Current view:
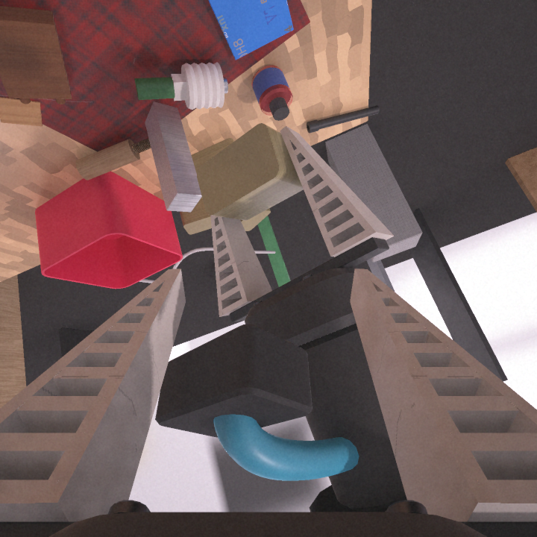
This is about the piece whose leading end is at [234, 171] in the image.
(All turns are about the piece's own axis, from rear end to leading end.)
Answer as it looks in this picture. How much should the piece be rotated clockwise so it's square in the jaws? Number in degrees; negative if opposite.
-6.6
